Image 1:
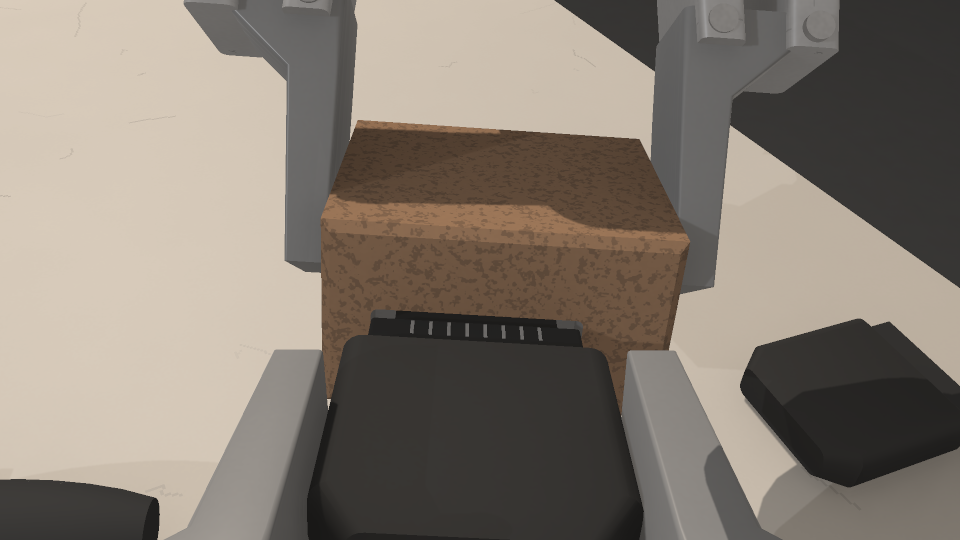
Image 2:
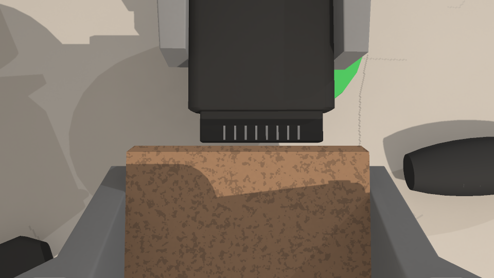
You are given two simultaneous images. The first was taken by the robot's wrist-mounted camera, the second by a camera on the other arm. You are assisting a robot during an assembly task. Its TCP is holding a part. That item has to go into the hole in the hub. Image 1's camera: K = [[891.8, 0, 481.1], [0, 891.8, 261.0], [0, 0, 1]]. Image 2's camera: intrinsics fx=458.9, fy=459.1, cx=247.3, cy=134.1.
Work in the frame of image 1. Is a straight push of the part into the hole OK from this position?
Yes. It's lined up and straight, so slide it straight in.
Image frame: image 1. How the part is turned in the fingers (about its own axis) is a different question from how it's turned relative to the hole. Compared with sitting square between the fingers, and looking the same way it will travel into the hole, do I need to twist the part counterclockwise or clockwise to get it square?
counterclockwise
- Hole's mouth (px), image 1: (476, 336)
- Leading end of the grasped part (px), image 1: (474, 341)
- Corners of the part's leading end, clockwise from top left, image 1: (370, 316), (580, 328), (575, 365), (370, 354)
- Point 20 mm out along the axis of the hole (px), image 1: (476, 417)
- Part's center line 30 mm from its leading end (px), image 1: (474, 476)
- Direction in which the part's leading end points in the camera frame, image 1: [-0.01, -0.45, 0.89]
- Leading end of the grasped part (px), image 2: (261, 142)
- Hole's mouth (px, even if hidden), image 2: (260, 148)
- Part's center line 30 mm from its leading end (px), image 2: (260, 26)
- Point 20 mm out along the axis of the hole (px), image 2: (260, 70)
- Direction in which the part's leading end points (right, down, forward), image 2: [0.00, 1.00, -0.06]
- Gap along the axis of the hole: 1.5 mm
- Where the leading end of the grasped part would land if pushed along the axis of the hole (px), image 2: (261, 148)
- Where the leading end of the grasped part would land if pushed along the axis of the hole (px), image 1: (474, 336)
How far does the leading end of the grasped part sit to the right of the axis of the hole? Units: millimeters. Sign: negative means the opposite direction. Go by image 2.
0.2
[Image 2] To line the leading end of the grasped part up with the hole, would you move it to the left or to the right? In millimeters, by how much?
Left, 0.2 mm
